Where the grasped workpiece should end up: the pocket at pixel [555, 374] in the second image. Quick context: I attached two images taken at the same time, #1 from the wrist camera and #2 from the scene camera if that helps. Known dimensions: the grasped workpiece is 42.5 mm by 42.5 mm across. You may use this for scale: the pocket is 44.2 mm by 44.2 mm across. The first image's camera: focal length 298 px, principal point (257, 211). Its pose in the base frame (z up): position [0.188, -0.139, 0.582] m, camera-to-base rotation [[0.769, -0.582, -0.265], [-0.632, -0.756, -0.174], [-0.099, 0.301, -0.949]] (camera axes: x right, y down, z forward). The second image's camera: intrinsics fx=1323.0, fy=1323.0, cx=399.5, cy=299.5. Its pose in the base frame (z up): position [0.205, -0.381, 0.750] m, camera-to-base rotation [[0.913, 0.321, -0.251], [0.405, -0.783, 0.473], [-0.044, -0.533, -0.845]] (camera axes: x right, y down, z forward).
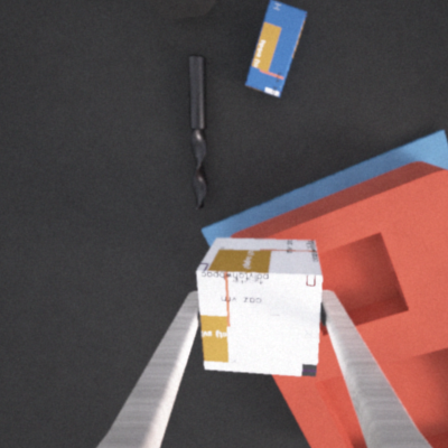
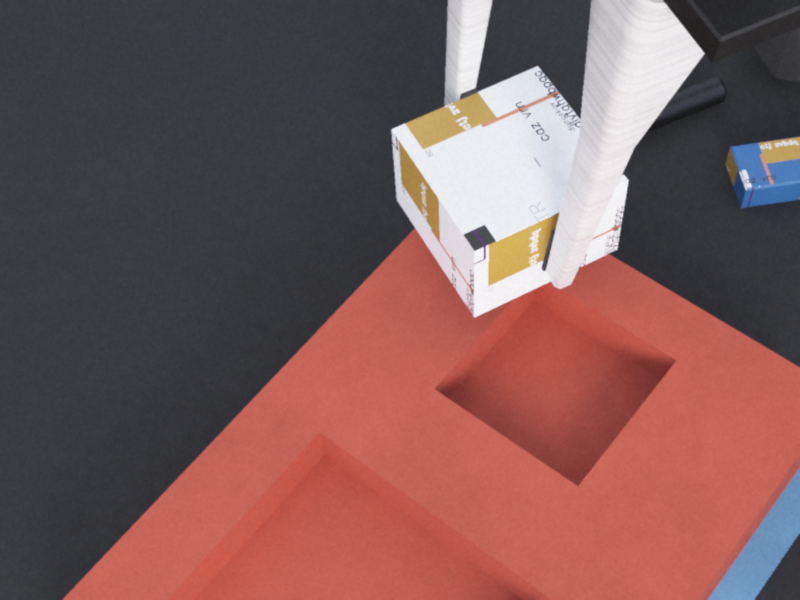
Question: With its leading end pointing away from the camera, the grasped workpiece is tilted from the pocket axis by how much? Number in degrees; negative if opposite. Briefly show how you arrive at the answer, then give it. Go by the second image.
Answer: If it were straight, the grasped workpiece would be seen about 35° from end-on
It's seen about 36° from end-on
Its rear end leans 36 - 35 = 1° farther from the camera, so its leading end points closer to the camera
Answer: -1
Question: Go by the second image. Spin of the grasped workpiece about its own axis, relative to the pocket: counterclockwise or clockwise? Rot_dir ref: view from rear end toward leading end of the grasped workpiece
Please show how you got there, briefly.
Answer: Across its leading end, its midline runs from (434, 257) to (573, 192)
Matched to the pocket, that would run from (456, 278) to (551, 173)
So it's rolled about 24° clockwise
Answer: Clockwise
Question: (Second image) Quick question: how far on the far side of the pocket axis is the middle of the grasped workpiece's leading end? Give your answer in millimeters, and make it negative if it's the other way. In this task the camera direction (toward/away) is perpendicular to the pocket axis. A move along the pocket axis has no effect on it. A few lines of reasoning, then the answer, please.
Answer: The second image: leading end at (505, 224), pocket at (555, 374)
The first image: leading end at (265, 282), pocket at (349, 287)
Let g be the gap along the axis, d the offset away from the second image's camera, and s the offset to the right in the second image
s ≈ -15.9 mm
In the second image it looks 37.8 mm out along the axis: 0.49 g + 0.87 d + 0.04 s = 37.8
In the first image it looks -11.9 mm out along the axis: 0.55 g - 0.69 d - 0.48 s = -11.9
Solving: g = 11.7 mm, d = 37.6 mm
Answer: 37.6
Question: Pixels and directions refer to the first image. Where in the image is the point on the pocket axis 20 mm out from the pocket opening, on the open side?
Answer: (359, 313)
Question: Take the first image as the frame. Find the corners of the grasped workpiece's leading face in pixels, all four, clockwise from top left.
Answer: (216, 237), (314, 240), (311, 324), (221, 319)
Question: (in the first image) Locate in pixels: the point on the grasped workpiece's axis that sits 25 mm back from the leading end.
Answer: (260, 317)
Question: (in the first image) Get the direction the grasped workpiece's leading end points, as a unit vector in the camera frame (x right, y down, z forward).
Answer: [0.10, -0.30, 0.95]
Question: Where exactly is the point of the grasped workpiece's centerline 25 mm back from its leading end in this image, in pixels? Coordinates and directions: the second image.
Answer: (507, 165)
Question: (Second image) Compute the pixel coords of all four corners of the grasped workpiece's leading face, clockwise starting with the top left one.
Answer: (396, 200), (533, 139), (616, 249), (474, 317)
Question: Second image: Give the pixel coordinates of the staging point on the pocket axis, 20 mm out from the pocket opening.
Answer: (560, 334)
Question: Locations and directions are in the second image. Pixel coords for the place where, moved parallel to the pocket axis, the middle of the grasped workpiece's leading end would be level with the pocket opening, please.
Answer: (504, 249)
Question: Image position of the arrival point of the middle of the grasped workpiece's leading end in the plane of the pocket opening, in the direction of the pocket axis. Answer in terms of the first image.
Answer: (267, 269)
